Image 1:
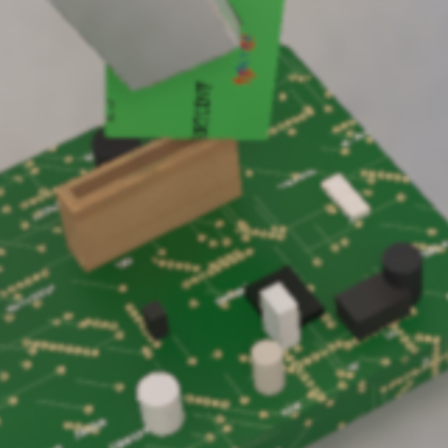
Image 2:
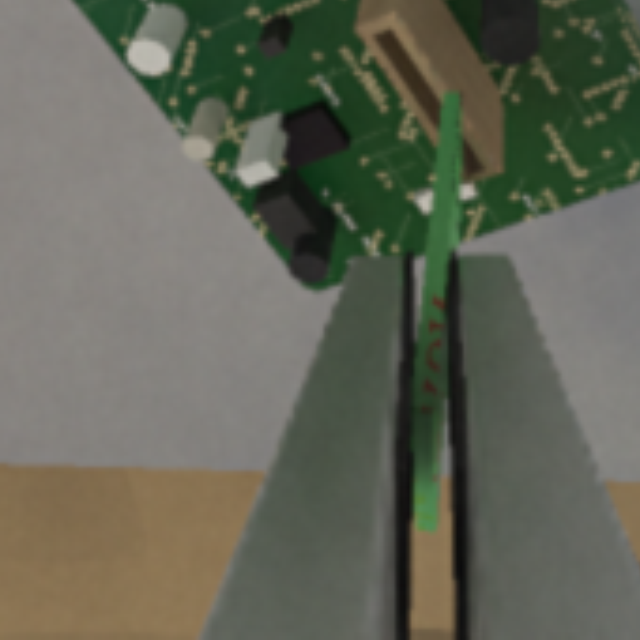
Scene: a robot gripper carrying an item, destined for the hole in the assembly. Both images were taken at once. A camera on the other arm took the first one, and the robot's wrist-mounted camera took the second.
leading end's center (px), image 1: x=186, y=133
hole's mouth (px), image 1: x=145, y=159
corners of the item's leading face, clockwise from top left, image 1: x=104, y=126, x=266, y=130, x=267, y=140, x=104, y=137
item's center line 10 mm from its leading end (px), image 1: x=189, y=86
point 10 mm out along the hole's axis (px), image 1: x=137, y=111
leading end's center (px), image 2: x=452, y=157
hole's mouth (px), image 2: x=430, y=105
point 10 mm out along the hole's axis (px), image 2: x=425, y=172
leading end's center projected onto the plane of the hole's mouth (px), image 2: x=453, y=145
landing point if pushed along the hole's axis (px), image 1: x=187, y=142
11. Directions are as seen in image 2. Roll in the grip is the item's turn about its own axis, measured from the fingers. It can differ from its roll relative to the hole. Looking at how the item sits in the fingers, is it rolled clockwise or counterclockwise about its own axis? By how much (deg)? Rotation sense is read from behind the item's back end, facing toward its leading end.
0.6 degrees counterclockwise
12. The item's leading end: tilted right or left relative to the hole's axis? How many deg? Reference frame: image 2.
1.7 degrees right
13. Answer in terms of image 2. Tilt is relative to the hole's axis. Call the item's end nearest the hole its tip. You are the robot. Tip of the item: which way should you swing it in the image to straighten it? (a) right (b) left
b
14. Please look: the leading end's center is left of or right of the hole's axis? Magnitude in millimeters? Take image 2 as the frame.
3.1 mm right
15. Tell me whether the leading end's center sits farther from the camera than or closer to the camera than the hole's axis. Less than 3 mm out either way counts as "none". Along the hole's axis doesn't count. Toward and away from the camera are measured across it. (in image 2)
farther
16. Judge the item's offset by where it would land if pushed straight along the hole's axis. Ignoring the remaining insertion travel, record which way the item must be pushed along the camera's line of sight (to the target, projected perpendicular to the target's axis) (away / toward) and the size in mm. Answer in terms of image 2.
Toward, 6.1 mm
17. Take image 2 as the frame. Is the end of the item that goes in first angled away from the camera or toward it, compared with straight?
toward
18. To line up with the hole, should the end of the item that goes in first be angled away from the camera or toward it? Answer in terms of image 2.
away
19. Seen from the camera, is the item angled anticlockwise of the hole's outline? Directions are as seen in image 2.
No
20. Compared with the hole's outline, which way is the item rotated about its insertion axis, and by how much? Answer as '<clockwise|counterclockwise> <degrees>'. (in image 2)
clockwise 28.4
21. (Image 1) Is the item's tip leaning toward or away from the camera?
It's leaning away from the camera.
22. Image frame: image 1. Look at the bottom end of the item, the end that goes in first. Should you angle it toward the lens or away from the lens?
toward
